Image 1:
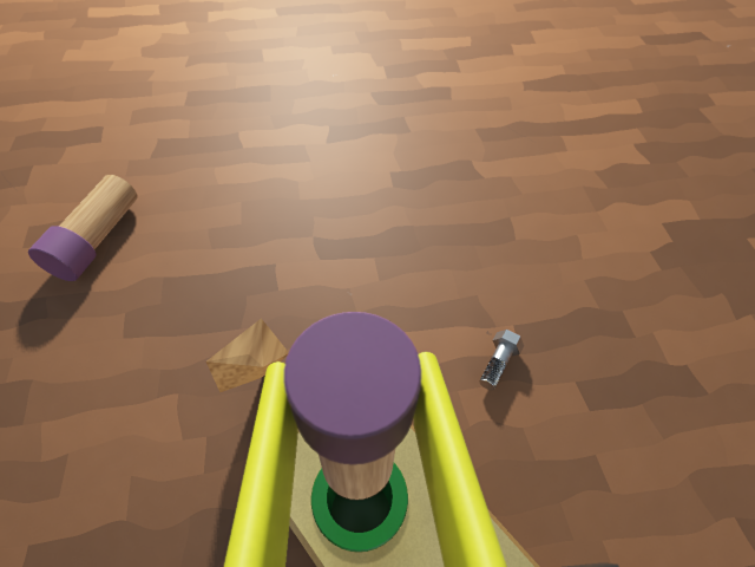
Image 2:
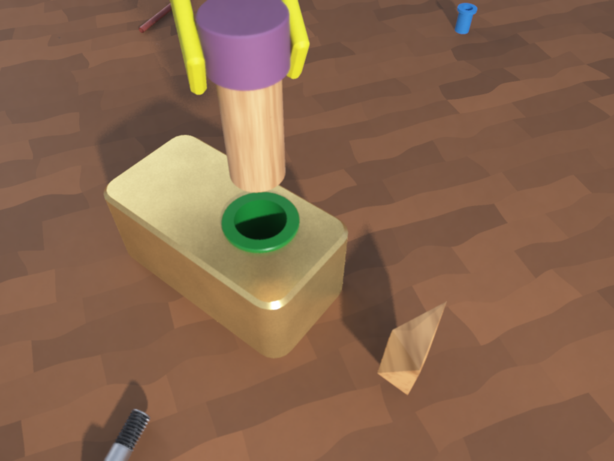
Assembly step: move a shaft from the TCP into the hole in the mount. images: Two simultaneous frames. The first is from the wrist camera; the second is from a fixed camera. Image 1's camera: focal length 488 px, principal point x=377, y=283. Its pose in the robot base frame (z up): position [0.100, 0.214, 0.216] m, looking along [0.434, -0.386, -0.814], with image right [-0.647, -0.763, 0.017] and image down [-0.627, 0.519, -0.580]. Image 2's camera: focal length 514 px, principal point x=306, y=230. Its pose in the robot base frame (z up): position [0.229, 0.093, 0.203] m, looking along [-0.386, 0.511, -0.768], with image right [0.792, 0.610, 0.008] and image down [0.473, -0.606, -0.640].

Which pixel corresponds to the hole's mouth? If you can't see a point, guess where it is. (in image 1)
x=359, y=496
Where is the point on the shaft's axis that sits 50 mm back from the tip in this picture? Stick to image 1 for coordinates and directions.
x=354, y=391
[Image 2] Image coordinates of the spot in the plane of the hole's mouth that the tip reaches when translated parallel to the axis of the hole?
x=262, y=224
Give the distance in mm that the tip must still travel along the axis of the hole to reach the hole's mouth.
29 mm
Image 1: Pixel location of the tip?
x=357, y=461
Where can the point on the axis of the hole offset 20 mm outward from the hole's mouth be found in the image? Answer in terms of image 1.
x=358, y=480
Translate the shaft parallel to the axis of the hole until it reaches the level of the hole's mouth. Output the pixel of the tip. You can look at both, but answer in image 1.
x=359, y=486
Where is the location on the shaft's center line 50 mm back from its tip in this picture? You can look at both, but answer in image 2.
x=245, y=46
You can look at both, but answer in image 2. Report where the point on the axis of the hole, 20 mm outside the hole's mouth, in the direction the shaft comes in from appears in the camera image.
x=257, y=184
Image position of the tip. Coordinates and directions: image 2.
x=257, y=172
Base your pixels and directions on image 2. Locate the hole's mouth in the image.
x=260, y=219
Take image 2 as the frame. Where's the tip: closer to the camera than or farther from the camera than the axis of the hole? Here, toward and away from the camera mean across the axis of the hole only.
Closer
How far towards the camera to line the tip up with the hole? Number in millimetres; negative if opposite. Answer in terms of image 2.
-3
